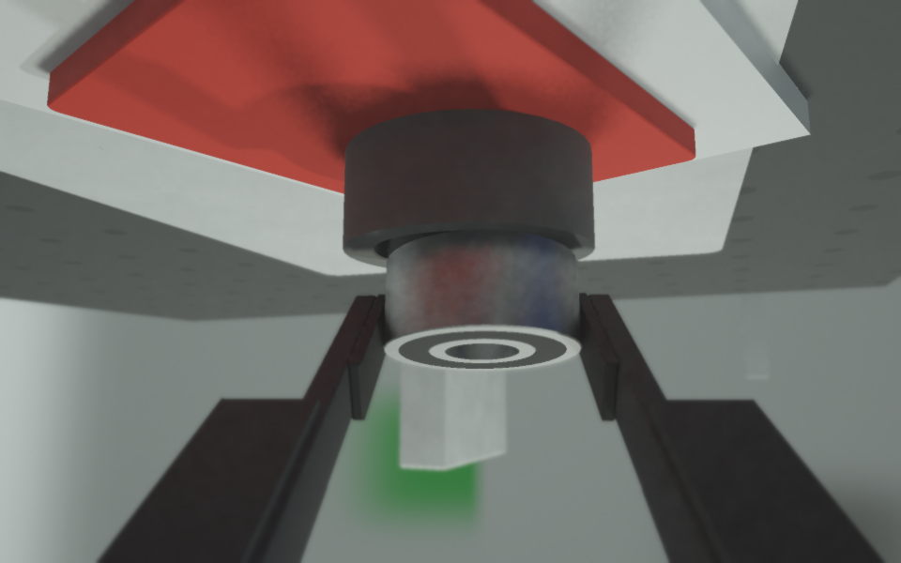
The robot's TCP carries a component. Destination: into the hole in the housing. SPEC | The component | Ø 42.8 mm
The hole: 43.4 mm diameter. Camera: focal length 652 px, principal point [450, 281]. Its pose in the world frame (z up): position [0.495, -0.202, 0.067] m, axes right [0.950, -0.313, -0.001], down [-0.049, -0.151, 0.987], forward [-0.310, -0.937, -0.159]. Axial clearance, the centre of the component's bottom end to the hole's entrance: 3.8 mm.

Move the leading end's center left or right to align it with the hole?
Left

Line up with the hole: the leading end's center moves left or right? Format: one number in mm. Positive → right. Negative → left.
-2.9

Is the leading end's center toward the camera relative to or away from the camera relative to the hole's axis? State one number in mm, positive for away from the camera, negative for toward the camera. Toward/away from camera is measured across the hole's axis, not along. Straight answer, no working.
-2.1

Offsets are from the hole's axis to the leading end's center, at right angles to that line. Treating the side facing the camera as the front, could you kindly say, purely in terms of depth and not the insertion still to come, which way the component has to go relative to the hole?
Toward the back

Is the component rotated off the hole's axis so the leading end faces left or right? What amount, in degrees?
0°

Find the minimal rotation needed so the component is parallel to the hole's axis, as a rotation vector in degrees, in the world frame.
[9, -3, 0]

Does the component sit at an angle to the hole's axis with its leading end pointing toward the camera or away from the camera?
Away

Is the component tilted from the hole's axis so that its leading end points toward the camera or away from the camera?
Away

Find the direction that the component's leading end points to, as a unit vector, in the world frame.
[-0.05, -0.16, -0.99]

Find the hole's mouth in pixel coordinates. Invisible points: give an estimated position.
[468, 252]

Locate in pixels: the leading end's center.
[480, 267]

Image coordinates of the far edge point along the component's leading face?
[480, 296]

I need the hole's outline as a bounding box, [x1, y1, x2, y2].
[374, 230, 562, 269]

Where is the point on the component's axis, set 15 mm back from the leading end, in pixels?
[481, 331]

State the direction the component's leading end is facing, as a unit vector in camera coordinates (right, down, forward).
[0.00, -0.95, 0.33]

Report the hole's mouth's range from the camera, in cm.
15.1 cm

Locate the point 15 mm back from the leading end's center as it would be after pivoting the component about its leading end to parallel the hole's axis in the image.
[481, 333]

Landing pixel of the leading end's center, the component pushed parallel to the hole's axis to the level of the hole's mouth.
[480, 250]

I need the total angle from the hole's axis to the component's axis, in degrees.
10°
